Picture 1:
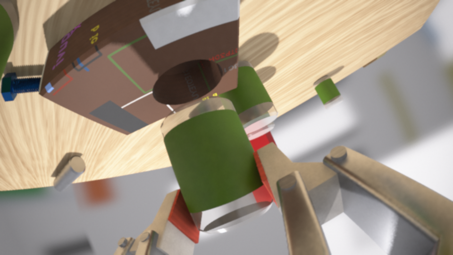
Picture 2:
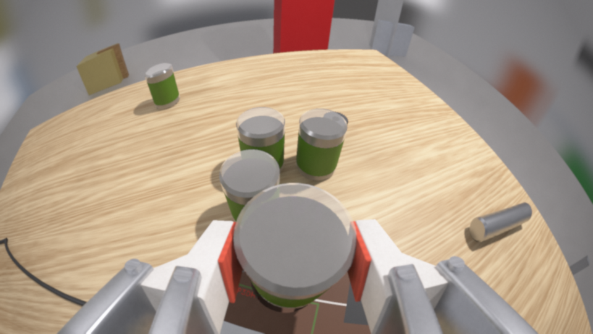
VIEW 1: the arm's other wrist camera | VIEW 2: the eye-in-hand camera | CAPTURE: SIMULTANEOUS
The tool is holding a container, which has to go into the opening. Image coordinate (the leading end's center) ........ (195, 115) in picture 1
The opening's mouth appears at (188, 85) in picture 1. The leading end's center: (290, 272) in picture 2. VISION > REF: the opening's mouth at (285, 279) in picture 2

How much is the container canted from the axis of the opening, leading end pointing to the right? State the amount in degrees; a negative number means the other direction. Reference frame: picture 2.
0
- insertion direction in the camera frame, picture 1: [-0.39, -0.89, 0.24]
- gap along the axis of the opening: 17 mm
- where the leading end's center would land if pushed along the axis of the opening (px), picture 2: (289, 279)
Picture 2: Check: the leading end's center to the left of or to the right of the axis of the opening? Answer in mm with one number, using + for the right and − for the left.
2
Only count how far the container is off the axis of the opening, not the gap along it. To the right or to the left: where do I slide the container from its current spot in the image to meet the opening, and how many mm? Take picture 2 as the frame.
To the left, 2 mm
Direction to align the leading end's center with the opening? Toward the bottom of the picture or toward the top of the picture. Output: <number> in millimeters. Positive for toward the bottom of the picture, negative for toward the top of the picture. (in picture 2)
0
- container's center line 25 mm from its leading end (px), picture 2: (292, 257)
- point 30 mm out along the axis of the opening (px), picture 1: (209, 138)
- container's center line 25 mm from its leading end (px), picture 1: (215, 165)
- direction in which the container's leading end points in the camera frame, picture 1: [-0.38, -0.89, 0.25]
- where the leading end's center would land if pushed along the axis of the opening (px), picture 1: (185, 87)
